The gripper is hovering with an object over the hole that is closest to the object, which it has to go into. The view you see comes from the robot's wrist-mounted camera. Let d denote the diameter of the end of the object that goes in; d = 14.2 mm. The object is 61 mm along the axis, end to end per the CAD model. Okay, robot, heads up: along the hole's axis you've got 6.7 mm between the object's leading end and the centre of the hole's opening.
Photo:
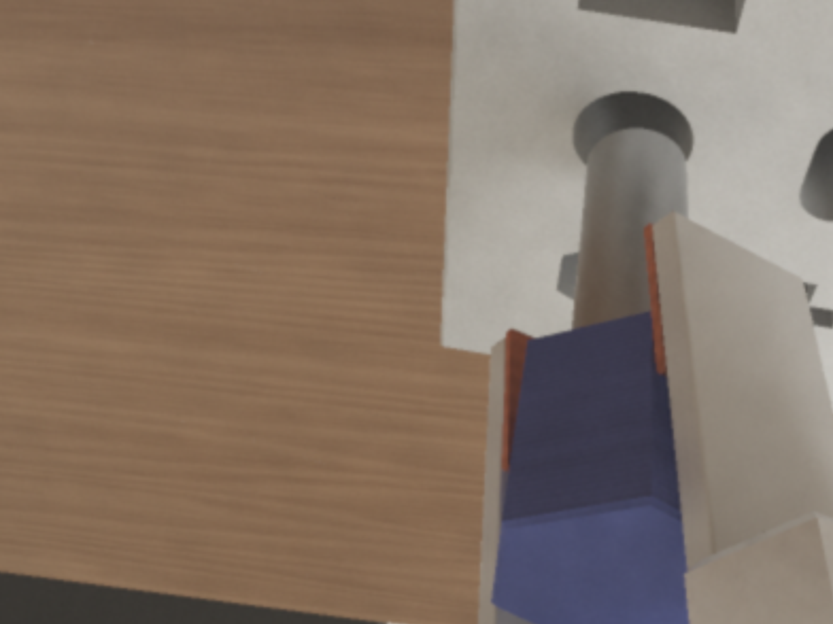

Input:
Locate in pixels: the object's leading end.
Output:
(636, 168)
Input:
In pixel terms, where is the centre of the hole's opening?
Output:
(632, 139)
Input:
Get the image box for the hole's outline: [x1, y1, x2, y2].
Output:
[572, 91, 693, 184]
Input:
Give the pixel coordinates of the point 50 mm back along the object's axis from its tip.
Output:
(628, 477)
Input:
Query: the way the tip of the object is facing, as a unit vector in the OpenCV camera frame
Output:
[0.10, -0.58, 0.81]
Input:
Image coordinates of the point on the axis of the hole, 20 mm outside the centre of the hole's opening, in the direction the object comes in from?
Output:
(622, 236)
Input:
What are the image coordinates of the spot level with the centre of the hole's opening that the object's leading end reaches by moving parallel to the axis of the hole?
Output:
(639, 138)
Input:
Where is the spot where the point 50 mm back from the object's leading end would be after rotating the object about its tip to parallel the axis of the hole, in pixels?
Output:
(606, 492)
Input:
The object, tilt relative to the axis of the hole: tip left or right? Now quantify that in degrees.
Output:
left, 2 deg
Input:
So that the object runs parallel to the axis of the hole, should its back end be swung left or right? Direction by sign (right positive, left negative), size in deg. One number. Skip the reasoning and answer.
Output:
-2
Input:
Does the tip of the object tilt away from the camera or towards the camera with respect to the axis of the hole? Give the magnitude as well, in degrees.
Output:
away, 4 deg
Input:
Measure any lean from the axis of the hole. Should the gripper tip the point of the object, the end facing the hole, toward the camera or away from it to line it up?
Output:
Toward the camera
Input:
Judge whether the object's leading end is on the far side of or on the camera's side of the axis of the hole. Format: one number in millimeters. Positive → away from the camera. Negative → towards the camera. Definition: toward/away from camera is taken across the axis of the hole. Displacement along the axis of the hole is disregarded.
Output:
-0.3
